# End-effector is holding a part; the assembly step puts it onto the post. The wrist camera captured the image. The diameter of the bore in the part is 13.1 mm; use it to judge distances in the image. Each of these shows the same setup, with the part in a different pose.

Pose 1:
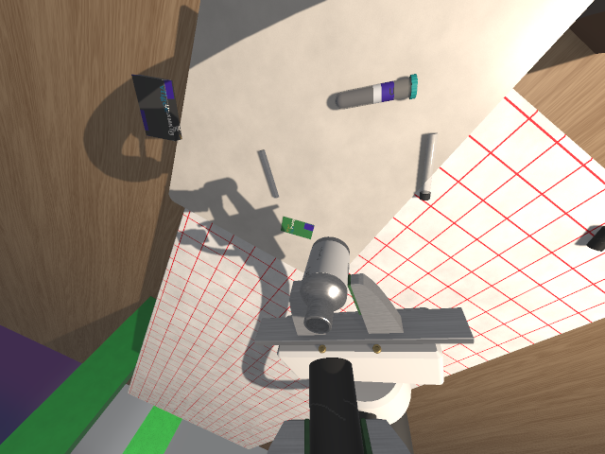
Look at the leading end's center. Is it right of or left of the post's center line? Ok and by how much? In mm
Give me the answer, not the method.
7 mm right

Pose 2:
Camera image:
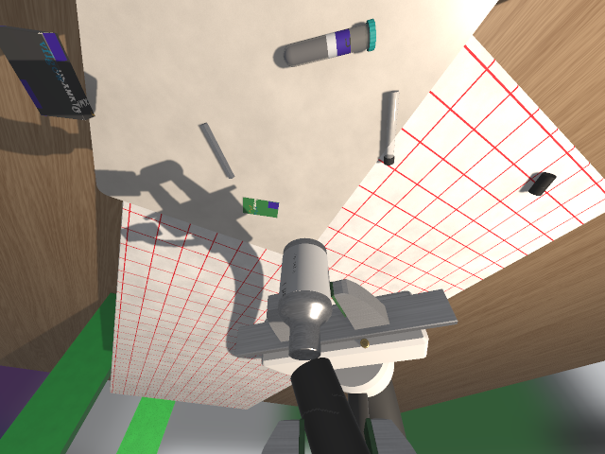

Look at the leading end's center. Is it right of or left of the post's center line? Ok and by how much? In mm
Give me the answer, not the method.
2 mm right

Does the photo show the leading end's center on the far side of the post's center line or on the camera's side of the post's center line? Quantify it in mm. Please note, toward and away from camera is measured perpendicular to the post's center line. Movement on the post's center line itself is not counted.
3 mm to the far side

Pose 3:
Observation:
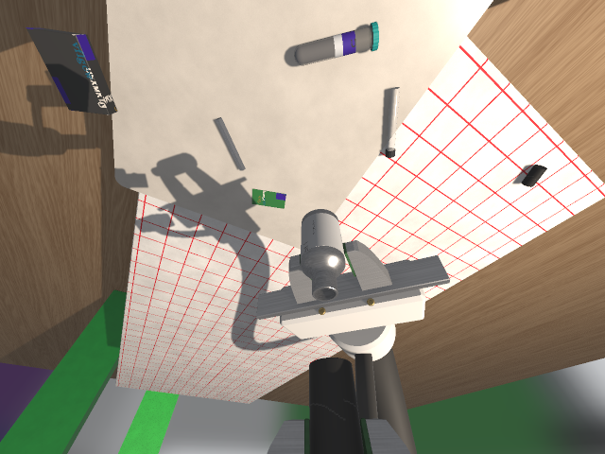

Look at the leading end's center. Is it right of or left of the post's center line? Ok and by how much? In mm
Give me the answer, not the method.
0 mm

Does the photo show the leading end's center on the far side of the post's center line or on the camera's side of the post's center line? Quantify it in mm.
0 mm

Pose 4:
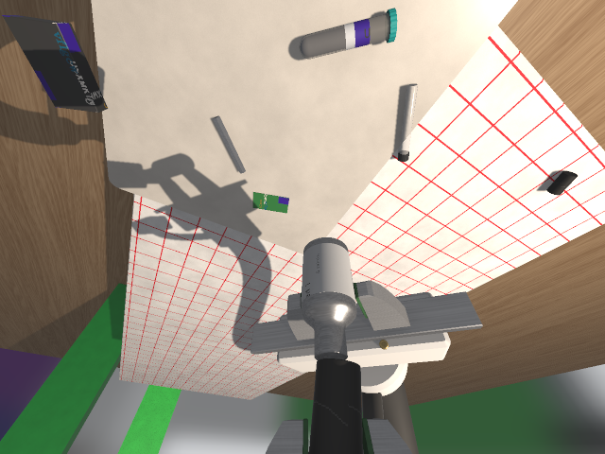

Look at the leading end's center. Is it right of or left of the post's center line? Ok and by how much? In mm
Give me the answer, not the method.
3 mm right

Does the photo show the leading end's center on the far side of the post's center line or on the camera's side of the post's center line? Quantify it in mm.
1 mm to the far side

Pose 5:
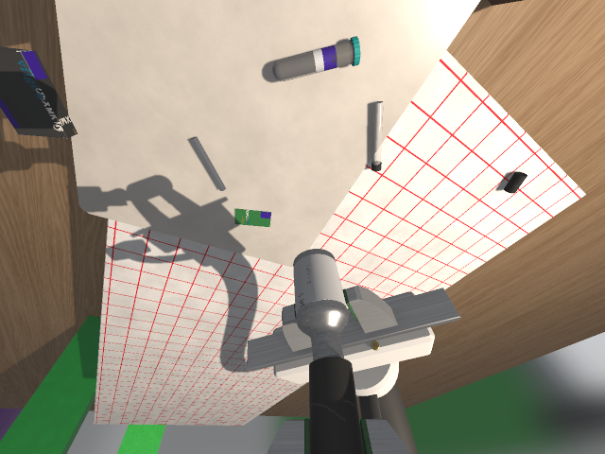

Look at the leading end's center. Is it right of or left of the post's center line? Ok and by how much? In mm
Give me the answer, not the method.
0 mm

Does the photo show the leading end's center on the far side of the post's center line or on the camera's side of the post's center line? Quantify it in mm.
4 mm to the camera's side
